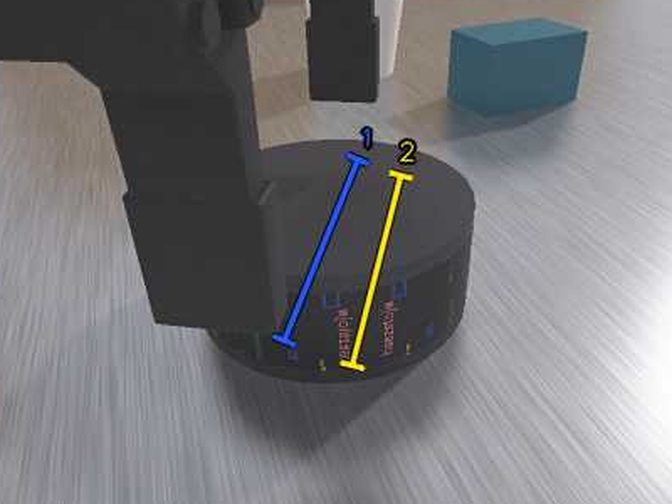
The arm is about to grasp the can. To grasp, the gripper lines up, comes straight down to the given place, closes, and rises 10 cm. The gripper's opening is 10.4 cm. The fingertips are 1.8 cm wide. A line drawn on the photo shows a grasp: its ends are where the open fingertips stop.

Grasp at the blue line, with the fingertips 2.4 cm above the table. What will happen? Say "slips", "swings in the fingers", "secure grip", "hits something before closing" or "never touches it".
secure grip
